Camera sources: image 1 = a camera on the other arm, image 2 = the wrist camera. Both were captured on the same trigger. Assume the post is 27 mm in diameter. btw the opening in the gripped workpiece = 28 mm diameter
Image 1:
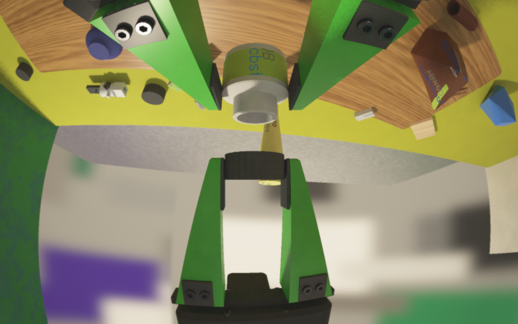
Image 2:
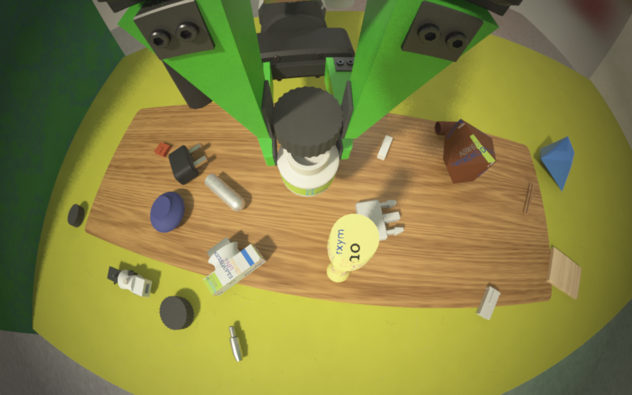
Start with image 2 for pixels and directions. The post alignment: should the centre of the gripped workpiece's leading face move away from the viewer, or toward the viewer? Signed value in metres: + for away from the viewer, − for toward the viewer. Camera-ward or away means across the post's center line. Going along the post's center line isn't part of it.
-0.002
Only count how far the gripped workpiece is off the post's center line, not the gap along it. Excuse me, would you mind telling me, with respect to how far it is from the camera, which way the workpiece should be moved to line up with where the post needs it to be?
Nearer the camera
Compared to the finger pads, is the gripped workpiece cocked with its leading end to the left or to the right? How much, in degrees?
0 degrees
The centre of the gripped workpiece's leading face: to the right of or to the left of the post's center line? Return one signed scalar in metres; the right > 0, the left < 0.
-0.001
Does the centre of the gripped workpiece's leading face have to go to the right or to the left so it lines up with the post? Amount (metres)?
Right, 0.001 m
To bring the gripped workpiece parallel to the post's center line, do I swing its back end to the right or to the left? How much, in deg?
0 degrees
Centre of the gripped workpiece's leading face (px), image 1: (254, 155)
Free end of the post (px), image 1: (255, 118)
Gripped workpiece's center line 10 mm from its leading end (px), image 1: (254, 172)
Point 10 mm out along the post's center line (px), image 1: (255, 134)
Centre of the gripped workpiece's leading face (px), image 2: (307, 128)
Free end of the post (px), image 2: (308, 148)
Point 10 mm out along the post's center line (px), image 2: (308, 141)
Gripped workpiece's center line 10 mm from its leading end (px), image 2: (307, 118)
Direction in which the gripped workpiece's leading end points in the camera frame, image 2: [-0.02, 0.20, 0.98]
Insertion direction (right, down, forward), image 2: [-0.02, 0.20, 0.98]
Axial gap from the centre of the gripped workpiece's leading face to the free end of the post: 0.023 m
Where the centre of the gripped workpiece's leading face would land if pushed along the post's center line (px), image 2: (307, 145)
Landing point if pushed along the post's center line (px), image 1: (254, 117)
